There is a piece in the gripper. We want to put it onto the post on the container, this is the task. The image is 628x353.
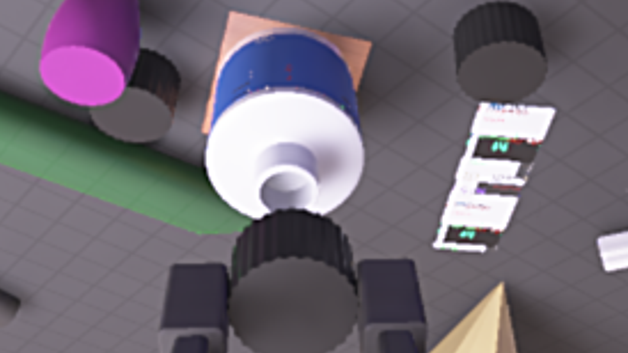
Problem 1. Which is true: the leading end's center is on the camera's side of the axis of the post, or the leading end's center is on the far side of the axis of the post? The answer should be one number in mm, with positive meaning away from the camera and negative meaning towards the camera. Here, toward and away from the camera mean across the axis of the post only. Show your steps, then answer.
Leading end at [292, 258], post at [286, 193]
Gap along the axis ≈ 38.7 mm
Pushed straight on, it lands at [290, 151]
Its miss has a component of 41.7 px towards the camera
Scale that way ≈ 3.36 px/mm
Offset = 41.7 / 3.36 = 12.4 mm
Answer: -12.4
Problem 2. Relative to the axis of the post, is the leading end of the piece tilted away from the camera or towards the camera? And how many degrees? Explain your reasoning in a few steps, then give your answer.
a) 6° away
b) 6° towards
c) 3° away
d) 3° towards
Leading end at [292, 258]
10 mm back along its center line: [292, 289]
If it were straight, that would be at [292, 293]
The difference has a component of 3.8 px towards the camera
At about 3.89 px/mm, that's 3.8 / 3.89 = 1.0 mm
Its back end leans asin(1.0 / 10) = 6° that way, so its leading end points away from the camera
Answer: a
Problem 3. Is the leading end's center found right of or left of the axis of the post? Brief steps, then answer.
Leading end at [292, 258], post at [286, 193]
Gap along the axis ≈ 38.7 mm
Pushed straight on, it lands at [290, 151]
Its miss has a component of 4.9 px right
Scale that way ≈ 4.11 px/mm
Offset = 4.9 / 4.11 = 1.2 mm
Answer: right
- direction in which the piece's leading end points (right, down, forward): [-0.04, -0.44, 0.90]
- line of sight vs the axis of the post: 37°
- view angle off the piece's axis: 35°
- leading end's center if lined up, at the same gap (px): [287, 304]
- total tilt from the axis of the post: 6°
